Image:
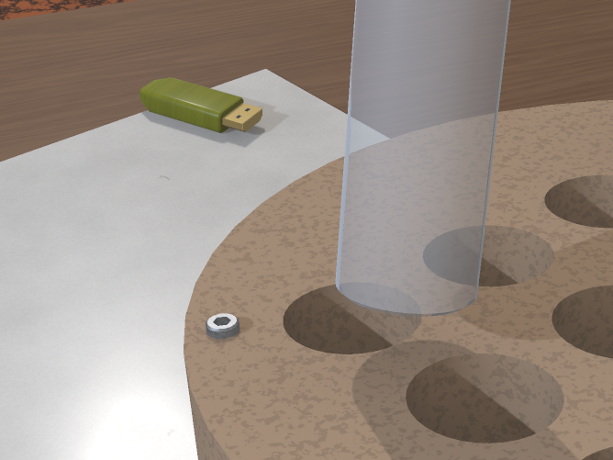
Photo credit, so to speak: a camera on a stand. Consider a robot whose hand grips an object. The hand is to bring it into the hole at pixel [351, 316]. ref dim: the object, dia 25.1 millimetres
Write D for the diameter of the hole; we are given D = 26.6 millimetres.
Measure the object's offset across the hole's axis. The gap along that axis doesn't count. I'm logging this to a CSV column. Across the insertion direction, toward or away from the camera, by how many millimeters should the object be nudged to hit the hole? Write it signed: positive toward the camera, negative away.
-12.3
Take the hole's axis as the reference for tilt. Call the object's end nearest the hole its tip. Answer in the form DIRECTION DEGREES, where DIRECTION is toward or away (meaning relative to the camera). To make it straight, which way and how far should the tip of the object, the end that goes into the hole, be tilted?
away 9.5
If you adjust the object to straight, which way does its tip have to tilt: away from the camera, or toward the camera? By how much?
Away from the camera, 9.5 degrees
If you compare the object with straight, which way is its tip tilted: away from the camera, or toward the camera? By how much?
Toward the camera, 9.5 degrees
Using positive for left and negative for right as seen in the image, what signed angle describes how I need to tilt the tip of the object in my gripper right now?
-7.0°
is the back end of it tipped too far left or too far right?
right
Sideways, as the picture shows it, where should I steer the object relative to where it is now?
Further left
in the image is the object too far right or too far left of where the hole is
too far right
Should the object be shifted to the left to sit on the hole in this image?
Yes
